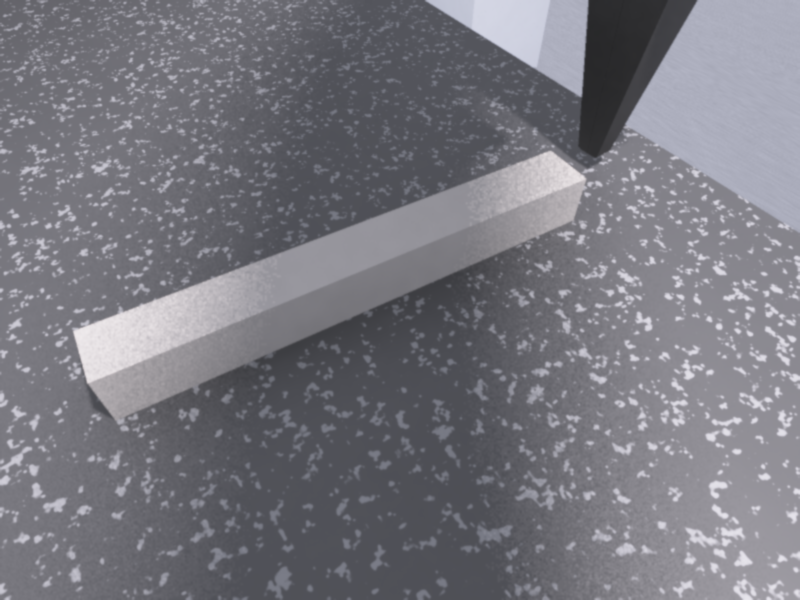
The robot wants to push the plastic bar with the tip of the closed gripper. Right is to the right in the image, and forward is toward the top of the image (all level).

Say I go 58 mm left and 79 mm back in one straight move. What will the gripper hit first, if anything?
The plastic bar
